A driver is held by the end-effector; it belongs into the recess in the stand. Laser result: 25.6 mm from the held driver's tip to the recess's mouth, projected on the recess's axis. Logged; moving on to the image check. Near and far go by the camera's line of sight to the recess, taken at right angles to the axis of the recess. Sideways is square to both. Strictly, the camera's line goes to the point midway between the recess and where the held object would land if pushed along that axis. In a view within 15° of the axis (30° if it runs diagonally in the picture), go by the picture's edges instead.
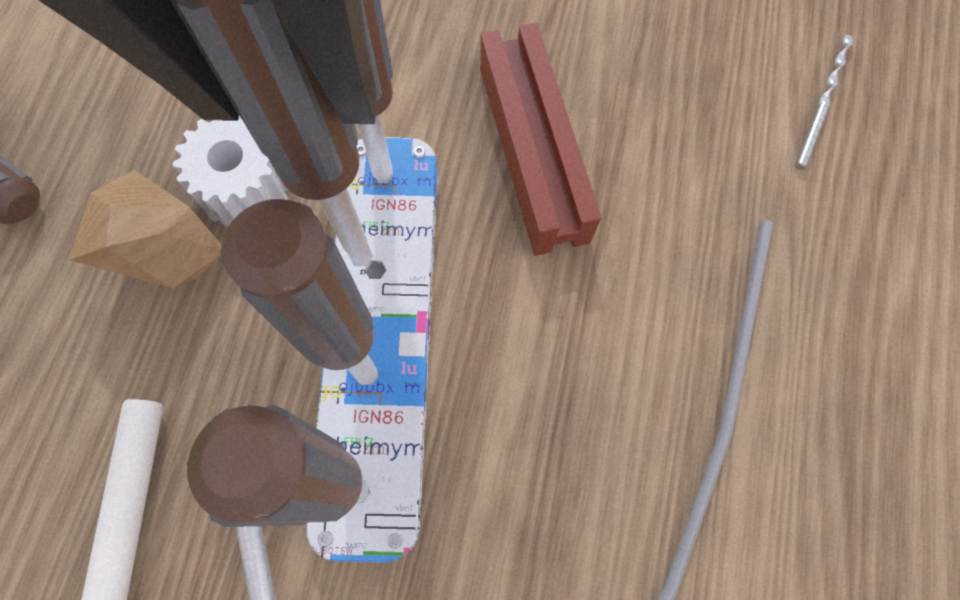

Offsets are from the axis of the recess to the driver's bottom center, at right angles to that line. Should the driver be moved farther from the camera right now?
Yes

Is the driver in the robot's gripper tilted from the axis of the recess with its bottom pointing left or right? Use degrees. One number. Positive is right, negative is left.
1

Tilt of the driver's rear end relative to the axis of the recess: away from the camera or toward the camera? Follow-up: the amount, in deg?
Toward, 1 degree

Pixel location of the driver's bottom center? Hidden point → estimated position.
(361, 257)

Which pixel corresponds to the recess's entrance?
(375, 269)

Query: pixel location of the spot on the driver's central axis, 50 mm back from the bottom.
(318, 163)

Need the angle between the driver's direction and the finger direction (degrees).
8 degrees

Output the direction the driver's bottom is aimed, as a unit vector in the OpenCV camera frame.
[0.00, 0.30, 0.95]

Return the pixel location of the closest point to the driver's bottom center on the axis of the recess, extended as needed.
(362, 235)

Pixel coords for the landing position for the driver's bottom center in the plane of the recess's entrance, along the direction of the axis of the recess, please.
(374, 288)

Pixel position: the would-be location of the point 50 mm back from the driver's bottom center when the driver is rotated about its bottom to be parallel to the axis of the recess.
(320, 159)
